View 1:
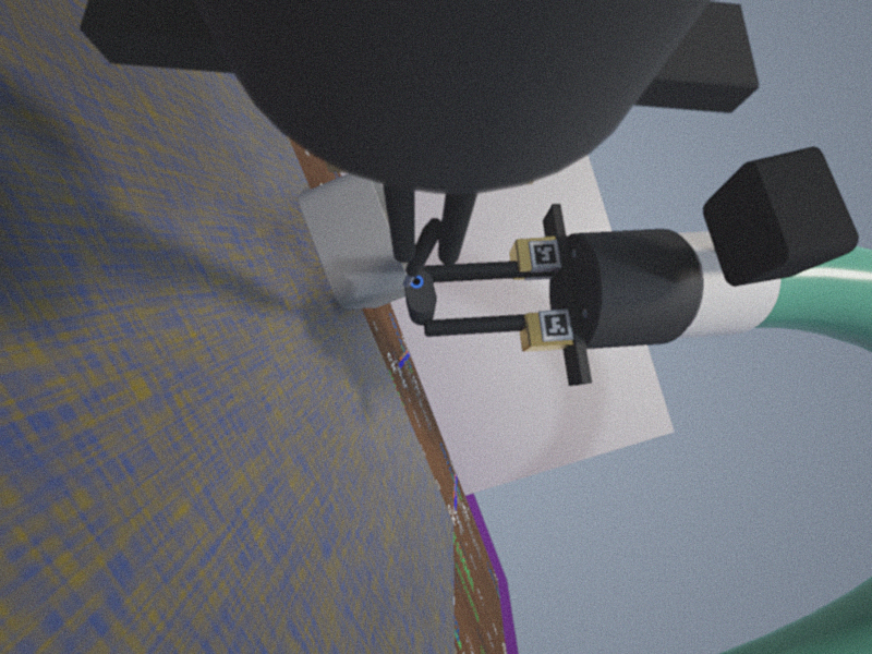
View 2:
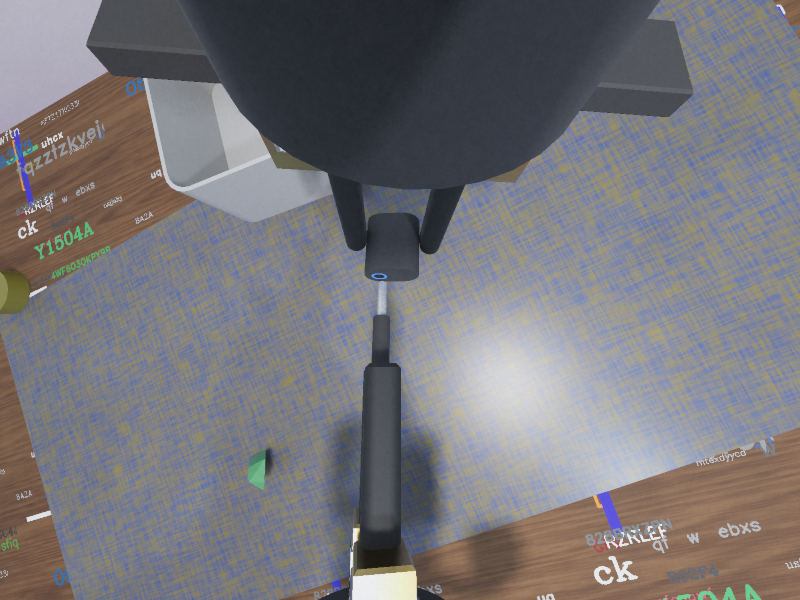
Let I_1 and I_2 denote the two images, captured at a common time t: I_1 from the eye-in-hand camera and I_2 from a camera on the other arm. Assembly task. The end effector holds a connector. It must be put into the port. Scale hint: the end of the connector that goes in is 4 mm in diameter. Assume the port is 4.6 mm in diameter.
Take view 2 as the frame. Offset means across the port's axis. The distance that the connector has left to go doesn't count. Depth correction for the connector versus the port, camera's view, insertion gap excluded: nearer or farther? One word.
nearer
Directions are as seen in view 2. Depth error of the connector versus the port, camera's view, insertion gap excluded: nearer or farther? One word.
farther
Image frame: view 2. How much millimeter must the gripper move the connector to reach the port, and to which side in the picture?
2 mm to the left
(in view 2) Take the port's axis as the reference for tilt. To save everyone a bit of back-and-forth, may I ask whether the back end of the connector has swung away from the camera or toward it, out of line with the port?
Toward
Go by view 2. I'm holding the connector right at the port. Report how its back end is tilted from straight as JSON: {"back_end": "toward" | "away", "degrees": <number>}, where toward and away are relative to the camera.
{"back_end": "toward", "degrees": 11}
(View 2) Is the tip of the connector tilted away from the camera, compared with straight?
Yes
